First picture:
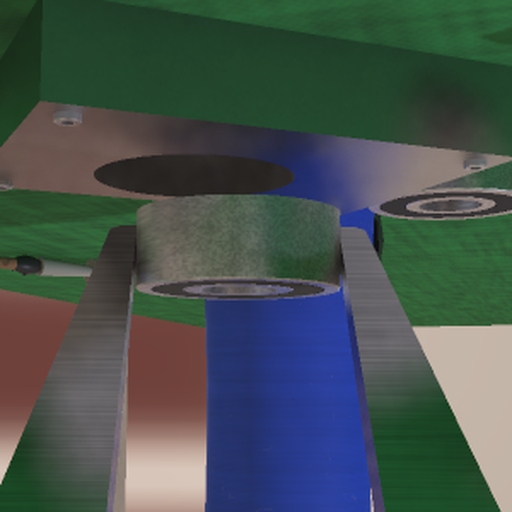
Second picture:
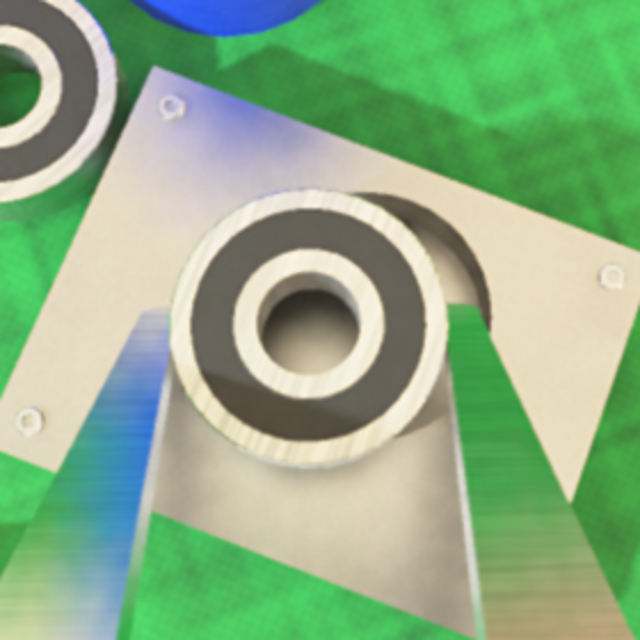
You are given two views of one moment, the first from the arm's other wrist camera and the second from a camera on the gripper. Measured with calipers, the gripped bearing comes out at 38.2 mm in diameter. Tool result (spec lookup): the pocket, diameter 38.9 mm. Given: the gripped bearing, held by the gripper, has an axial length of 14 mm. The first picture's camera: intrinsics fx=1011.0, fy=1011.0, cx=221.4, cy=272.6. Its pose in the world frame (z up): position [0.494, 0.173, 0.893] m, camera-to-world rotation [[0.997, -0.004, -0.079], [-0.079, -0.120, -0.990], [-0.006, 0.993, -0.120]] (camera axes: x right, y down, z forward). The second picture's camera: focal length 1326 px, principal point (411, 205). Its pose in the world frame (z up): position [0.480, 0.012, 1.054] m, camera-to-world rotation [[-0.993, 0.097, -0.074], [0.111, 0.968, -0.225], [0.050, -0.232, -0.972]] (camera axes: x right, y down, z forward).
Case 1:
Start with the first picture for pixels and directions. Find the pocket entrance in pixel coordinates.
(194, 177)
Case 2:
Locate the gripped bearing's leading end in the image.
(238, 214)
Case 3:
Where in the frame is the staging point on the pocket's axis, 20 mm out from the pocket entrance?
(193, 280)
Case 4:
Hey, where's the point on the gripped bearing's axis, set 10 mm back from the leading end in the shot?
(237, 266)
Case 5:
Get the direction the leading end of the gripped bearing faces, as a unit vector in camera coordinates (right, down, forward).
[0.01, -0.99, 0.12]
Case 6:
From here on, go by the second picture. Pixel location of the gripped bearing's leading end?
(311, 337)
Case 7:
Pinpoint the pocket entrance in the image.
(366, 313)
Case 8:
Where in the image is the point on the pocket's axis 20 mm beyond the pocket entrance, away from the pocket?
(369, 292)
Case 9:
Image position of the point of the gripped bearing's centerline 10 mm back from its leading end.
(309, 327)
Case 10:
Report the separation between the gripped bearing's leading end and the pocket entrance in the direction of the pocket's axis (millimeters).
7.9
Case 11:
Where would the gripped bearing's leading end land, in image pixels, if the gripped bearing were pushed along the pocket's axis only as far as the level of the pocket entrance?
(312, 344)
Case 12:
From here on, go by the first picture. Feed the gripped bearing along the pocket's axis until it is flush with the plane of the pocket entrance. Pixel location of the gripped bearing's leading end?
(238, 173)
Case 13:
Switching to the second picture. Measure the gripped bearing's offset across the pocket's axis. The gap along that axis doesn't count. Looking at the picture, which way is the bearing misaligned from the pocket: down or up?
Down
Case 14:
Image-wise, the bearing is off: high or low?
Low
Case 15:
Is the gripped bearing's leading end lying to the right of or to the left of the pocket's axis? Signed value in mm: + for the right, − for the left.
-8.3
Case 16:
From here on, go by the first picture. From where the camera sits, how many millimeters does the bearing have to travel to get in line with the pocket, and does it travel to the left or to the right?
8.4 mm, to the left
